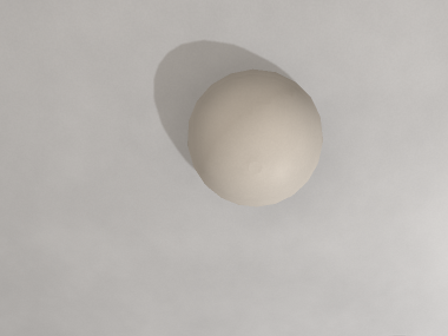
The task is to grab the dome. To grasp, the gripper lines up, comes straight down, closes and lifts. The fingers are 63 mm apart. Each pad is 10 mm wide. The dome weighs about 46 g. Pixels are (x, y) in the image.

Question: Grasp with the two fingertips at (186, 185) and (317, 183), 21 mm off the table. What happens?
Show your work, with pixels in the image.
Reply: Way in: clear.
The fingers overlap it by 11 mm from their tips.
They meet a corner or a slope.
That's too steep for friction to hold.
Answer: It slips out of the fingers as they lift.
